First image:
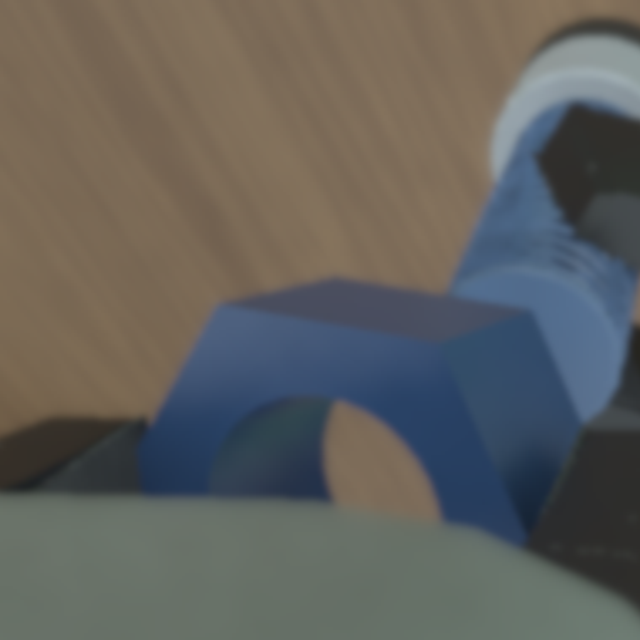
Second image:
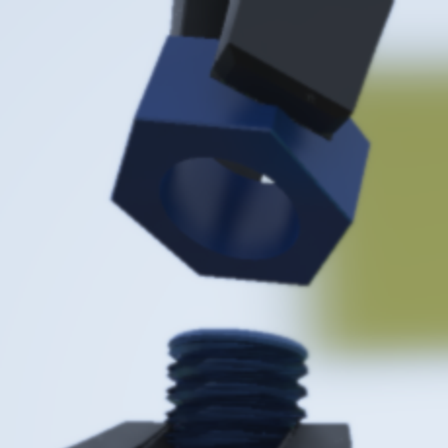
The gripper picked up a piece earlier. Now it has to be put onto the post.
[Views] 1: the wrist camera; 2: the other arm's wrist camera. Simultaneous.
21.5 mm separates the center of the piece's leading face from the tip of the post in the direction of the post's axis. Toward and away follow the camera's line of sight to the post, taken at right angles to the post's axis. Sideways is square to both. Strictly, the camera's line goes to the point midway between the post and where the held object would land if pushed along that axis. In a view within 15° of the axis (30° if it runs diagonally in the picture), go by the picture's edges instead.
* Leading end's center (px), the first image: (427, 469)
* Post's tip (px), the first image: (525, 355)
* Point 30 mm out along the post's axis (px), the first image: (470, 519)
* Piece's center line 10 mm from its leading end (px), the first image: (369, 499)
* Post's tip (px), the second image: (240, 345)
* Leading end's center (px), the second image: (230, 212)
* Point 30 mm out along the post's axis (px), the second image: (247, 144)
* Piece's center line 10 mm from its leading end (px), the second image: (245, 164)
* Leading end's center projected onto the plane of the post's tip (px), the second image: (224, 352)
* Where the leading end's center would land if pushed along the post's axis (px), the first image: (472, 358)

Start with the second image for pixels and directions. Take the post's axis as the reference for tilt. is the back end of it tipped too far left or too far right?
right

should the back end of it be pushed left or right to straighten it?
left

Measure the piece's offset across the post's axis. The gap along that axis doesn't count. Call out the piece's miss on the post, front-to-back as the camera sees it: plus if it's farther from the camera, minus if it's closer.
+5.1 mm

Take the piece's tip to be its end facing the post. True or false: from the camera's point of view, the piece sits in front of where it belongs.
False

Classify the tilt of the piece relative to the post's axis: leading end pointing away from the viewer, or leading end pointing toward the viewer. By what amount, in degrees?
Toward, 19 degrees

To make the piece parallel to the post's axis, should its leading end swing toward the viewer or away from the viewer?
Away

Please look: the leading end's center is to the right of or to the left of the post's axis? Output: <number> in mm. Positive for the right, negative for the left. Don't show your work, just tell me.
-2.1

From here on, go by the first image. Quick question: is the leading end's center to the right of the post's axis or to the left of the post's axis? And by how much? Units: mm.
Left, 4.9 mm

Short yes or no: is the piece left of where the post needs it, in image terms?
Yes
